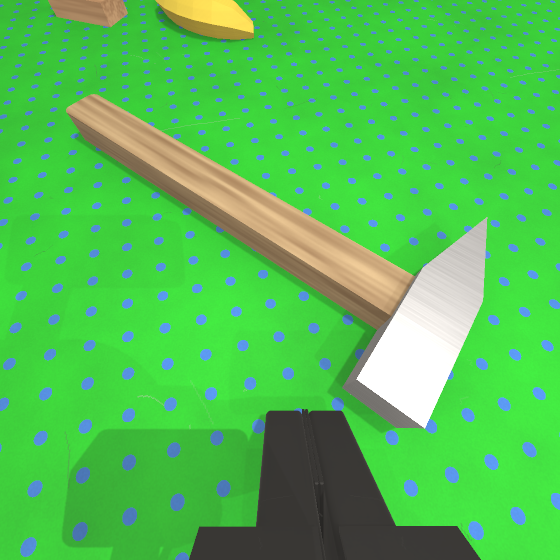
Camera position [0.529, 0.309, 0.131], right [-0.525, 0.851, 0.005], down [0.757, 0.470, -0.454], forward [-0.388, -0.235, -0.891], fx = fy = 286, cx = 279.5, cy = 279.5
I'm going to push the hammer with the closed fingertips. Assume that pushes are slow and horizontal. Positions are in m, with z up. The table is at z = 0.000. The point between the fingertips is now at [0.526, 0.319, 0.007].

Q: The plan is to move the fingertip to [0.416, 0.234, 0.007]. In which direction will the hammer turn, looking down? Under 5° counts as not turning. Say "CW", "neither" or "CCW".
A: CW
